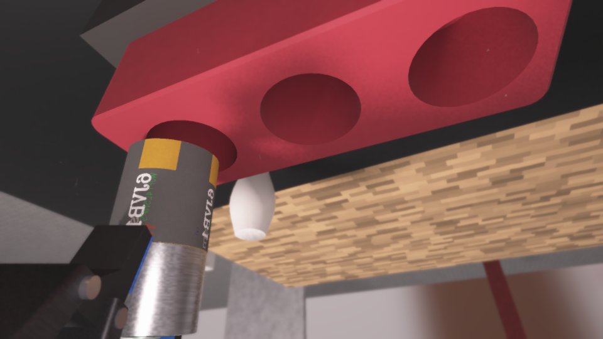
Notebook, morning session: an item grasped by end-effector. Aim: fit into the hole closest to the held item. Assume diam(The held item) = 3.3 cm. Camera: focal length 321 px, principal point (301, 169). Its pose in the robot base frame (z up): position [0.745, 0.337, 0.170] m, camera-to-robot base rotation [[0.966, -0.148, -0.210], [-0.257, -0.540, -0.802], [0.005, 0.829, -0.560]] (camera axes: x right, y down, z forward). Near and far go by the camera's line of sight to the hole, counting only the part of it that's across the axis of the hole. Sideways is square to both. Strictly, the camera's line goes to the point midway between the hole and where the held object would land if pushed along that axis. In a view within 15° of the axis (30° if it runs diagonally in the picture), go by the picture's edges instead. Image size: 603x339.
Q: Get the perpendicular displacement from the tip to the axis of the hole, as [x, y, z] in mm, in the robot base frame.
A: [5.7, -1.6, 0.0]

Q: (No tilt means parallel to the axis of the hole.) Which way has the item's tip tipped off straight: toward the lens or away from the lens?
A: Toward the lens, by 10°.

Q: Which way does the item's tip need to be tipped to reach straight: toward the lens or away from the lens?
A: Away from the lens, by 10°.

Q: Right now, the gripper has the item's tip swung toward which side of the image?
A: Left

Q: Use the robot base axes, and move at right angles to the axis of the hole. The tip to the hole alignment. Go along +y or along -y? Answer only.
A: -y

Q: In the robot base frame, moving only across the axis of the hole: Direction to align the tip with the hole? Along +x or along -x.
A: +x

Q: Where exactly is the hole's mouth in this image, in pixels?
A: (193, 150)

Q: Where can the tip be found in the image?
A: (175, 158)

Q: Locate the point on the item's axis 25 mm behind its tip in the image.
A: (163, 221)

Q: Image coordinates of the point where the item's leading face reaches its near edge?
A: (179, 139)

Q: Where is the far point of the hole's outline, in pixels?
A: (186, 172)

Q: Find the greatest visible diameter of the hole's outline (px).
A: 93

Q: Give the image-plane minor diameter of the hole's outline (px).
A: 51

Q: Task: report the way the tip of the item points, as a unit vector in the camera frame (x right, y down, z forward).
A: [0.02, -0.92, 0.40]

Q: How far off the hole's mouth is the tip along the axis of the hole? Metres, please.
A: 0.0041 m

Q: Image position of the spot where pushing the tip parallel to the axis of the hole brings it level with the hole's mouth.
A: (178, 149)

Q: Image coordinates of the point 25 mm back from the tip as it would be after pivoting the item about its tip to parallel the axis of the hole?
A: (160, 216)
